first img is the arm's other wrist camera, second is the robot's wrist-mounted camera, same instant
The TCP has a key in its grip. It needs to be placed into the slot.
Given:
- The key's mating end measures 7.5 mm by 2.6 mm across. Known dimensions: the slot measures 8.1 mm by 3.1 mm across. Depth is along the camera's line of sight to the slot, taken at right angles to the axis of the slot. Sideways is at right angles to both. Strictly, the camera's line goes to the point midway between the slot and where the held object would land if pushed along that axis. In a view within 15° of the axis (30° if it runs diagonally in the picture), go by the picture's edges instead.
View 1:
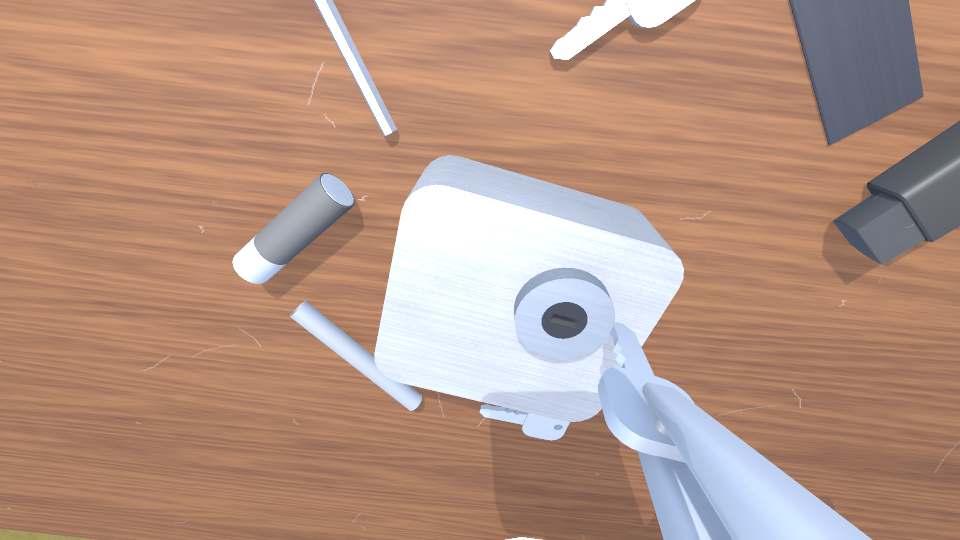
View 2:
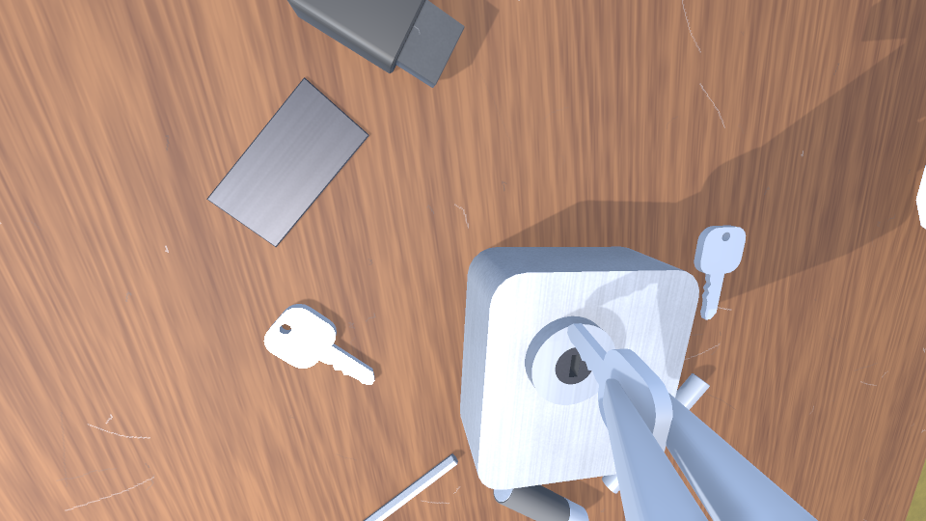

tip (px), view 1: (617, 326)
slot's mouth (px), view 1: (564, 320)
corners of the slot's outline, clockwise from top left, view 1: (553, 313), (579, 320), (575, 328), (549, 321)
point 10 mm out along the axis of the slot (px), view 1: (569, 343)
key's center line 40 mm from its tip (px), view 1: (662, 439)
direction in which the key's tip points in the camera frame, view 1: [0.10, -0.42, 0.90]
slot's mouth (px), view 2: (574, 365)
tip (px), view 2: (571, 329)
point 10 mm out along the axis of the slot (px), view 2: (591, 384)
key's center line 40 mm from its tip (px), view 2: (650, 429)
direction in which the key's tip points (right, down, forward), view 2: [-0.13, -0.34, 0.93]
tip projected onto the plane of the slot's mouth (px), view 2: (568, 326)
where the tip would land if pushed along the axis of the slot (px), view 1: (615, 321)

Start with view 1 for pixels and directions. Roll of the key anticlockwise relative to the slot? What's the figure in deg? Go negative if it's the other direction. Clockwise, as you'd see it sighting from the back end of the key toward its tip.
2

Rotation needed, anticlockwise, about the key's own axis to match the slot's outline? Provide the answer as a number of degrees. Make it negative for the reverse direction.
-2

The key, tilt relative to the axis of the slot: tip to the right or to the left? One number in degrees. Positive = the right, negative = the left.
1

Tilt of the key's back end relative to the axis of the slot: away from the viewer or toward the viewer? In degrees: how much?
toward, 5°

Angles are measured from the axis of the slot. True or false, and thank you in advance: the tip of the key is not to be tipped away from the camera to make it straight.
True
